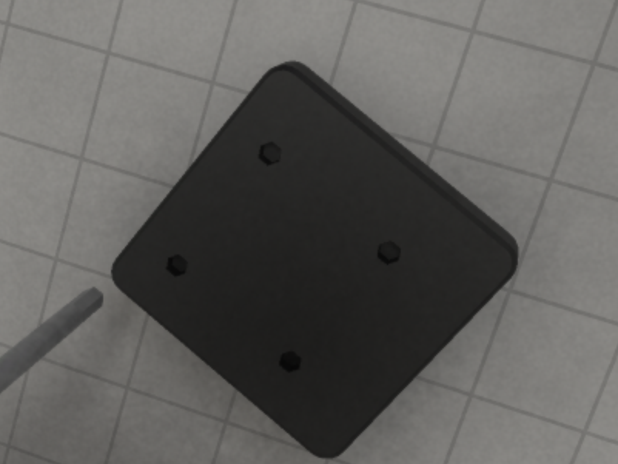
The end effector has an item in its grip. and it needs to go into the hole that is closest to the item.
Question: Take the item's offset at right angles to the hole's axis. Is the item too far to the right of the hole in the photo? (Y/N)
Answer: N
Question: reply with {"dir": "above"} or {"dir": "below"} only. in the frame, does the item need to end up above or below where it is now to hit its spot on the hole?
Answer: {"dir": "below"}
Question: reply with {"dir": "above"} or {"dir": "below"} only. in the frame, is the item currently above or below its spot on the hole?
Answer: {"dir": "above"}
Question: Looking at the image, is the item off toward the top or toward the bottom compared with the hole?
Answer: It's off toward the top of the image.
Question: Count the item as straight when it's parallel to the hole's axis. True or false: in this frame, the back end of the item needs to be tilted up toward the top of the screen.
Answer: True
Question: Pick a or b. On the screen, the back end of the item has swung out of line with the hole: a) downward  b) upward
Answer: a
